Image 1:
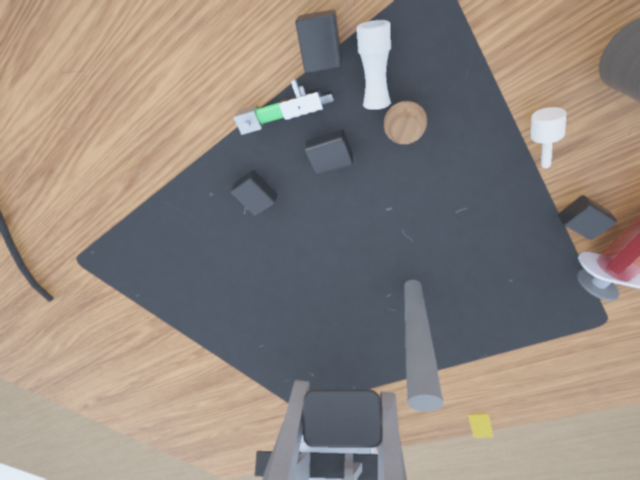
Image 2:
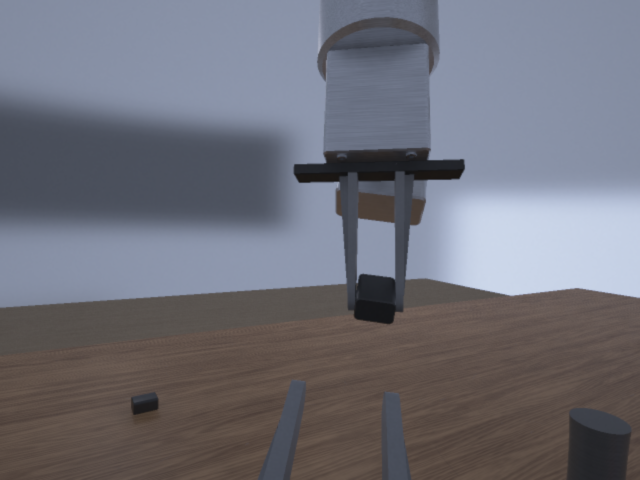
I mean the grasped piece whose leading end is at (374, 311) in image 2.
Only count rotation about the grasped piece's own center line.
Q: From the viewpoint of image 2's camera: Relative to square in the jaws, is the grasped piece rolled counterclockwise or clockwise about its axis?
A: clockwise
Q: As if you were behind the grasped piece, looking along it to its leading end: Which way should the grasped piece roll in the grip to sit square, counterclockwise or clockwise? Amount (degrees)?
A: clockwise, 7°
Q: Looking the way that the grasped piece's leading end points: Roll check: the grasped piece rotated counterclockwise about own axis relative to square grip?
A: yes
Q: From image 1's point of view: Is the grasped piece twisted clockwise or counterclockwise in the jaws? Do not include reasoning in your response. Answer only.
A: counterclockwise
